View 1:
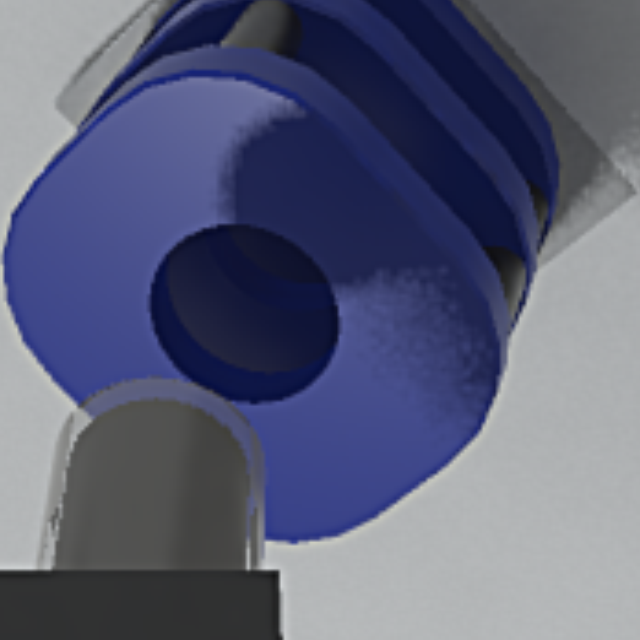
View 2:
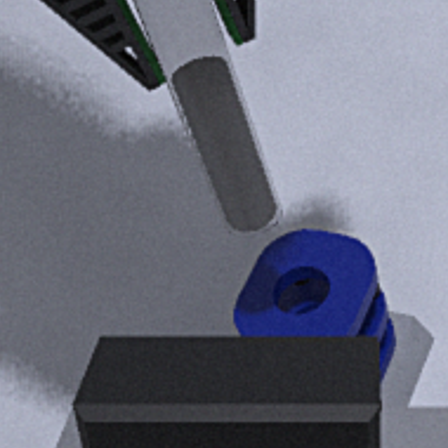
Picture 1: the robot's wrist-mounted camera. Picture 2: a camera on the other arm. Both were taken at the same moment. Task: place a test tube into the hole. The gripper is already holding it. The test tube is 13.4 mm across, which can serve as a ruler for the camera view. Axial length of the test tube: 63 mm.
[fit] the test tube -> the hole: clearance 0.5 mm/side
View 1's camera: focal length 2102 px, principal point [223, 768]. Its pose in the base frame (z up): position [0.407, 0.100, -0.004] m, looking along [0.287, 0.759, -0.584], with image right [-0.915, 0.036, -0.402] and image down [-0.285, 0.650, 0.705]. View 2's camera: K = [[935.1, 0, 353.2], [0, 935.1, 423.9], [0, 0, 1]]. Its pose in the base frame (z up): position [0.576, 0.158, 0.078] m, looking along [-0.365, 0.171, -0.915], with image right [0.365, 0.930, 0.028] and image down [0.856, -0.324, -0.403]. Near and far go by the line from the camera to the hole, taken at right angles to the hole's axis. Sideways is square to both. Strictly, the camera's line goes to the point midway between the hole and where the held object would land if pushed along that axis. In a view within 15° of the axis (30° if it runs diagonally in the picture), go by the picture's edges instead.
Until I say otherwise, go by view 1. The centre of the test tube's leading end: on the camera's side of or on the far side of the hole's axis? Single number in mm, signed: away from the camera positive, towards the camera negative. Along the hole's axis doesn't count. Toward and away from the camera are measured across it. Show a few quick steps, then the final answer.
View 1: tip at [159, 460], hole at [243, 316]
View 2: tip at [254, 220], hole at [301, 290]
Let g be the gap along the axis, d the offset away from view 1's camera, and s the offset to the right in view 1
s ≈ -0.4 mm
In view 1 it looks 10.4 mm out along the axis: 0.51 g + 0.86 d = 10.4
In view 2 it looks 17.9 mm out along the axis: 0.64 g - 0.29 d + 0.72 s = 17.9
Solving: g = 26.7 mm, d = -3.8 mm
=> -3.8
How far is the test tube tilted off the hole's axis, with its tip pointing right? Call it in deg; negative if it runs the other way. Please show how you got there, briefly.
Tip at [159, 460]
10 mm back along its center line: [151, 555]
If it were straight, that would be at [114, 545]
The difference has a component of 37.4 px right
At about 16.81 px/mm, that's 37.4 / 16.81 = 2.2 mm
Its rear end leans asin(2.2 / 10) = 13° that way, so its tip points left
=> -13
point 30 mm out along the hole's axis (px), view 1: [128, 531]
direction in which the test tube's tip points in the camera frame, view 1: [0.03, -0.68, 0.74]
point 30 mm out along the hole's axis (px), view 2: [267, 207]
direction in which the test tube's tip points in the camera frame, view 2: [0.23, 0.65, 0.72]
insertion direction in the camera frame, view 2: [0.20, 0.47, 0.86]
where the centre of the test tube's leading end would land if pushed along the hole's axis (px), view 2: [285, 292]
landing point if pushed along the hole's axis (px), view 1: [260, 273]
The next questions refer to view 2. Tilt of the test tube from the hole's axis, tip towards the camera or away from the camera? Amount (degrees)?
13° towards
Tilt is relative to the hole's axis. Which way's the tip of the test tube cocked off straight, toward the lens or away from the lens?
Toward
